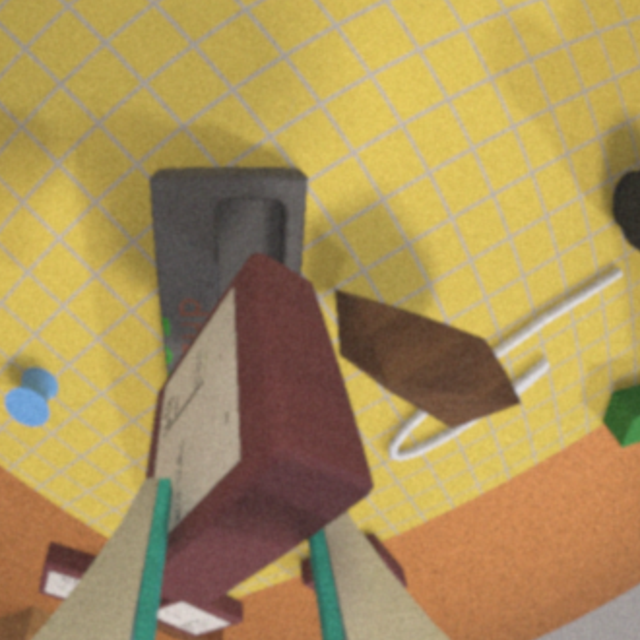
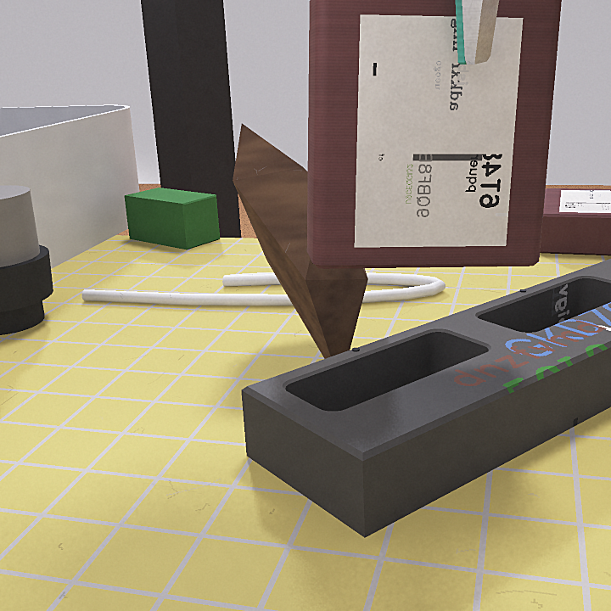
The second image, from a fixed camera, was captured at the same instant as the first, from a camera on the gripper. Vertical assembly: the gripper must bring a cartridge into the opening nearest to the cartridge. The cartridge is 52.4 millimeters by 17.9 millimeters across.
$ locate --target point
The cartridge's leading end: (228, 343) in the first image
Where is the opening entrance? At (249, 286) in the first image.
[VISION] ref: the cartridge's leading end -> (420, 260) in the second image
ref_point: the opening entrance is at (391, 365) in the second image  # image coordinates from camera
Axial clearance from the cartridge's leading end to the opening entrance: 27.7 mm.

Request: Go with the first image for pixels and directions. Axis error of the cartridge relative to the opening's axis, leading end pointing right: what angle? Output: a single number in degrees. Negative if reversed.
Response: -1.0
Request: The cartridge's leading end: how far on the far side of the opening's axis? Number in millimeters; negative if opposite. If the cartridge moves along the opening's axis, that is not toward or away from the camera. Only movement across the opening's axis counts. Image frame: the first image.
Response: 3.9
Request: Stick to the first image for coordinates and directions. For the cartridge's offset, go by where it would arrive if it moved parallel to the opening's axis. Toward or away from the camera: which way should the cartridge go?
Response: Toward the camera
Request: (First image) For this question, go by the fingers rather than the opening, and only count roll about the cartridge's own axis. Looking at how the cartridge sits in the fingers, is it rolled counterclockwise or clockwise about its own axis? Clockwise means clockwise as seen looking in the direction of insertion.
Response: Clockwise
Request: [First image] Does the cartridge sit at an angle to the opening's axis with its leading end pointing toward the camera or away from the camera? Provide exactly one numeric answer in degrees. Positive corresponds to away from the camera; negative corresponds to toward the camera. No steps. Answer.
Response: -5.0
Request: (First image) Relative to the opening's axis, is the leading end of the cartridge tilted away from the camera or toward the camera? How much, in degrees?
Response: Toward, 5.0°
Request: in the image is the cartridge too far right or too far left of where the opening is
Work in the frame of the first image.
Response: too far left
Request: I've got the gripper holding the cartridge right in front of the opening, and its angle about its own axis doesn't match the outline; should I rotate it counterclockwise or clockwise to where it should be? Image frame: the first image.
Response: Rotate it 31.5° counterclockwise.
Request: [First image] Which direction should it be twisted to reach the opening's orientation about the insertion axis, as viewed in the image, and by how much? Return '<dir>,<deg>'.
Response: counterclockwise,31.5
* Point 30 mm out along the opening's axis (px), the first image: (253, 334)
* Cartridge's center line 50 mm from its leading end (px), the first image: (231, 512)
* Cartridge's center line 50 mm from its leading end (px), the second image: (430, 36)
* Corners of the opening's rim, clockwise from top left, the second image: (278, 384), (438, 327), (494, 347), (331, 413)
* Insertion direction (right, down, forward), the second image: [0.05, 0.95, 0.32]
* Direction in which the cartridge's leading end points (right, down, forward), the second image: [-0.01, 0.97, 0.26]
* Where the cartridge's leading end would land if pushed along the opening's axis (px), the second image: (420, 368)
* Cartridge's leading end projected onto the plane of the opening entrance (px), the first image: (229, 298)
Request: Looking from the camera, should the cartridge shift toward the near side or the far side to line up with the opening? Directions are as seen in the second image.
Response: Far side
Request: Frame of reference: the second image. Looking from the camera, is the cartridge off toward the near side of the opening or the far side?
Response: Near side
